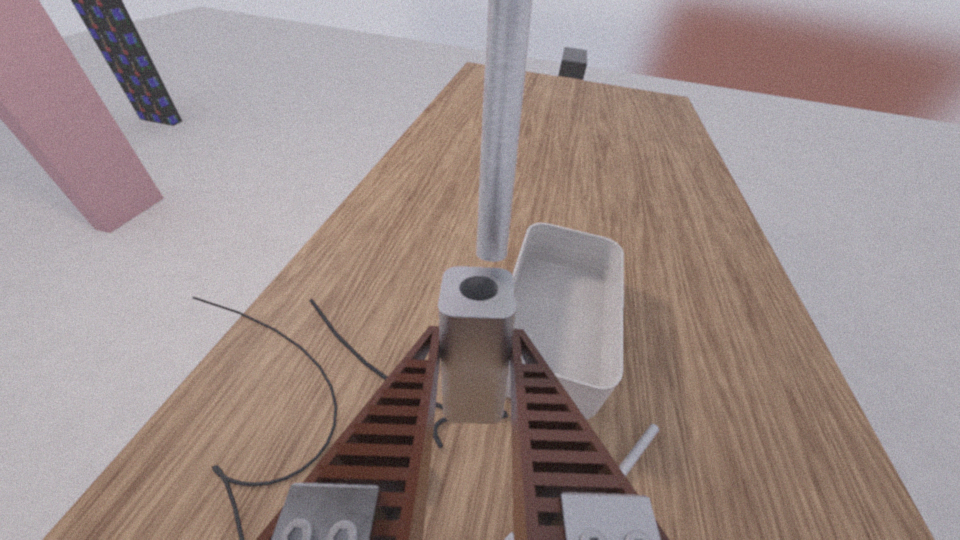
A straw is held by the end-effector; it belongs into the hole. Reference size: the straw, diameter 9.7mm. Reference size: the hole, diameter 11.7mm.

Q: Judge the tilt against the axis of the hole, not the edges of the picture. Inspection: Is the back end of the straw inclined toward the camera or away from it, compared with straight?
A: The back end is inclined 3° away from the camera.
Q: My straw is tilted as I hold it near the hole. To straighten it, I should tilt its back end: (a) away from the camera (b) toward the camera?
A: b
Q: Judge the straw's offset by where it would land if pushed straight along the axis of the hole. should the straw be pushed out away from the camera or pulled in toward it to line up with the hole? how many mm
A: pulled in toward the camera, 11.8 mm
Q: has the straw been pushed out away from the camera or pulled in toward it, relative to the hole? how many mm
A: pushed out away from the camera, 11.8 mm
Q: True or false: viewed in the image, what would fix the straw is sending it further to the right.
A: False
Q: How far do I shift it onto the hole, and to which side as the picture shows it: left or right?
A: 3.3 mm to the left
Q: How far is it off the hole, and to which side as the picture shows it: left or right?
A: 3.3 mm to the right
